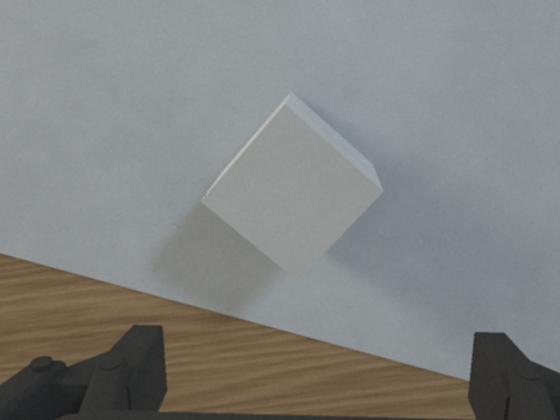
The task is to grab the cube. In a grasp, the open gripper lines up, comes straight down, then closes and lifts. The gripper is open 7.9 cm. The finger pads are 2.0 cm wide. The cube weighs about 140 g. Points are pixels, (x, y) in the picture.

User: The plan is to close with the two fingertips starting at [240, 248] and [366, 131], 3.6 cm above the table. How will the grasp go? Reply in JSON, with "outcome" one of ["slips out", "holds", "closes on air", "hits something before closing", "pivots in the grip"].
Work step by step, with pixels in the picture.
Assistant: Way in: clear.
The fingers overlap it by 1.8 cm from their tips.
Width at the pads: 5.5 cm
Once gripped, the pads press on it about 5° from head-on.
Weight: about 140 g
Center of mass: [294, 180], 0.4 cm horizontally from the middle of where it's gripped
The pads can hold that.
Answer: {"outcome": "holds"}
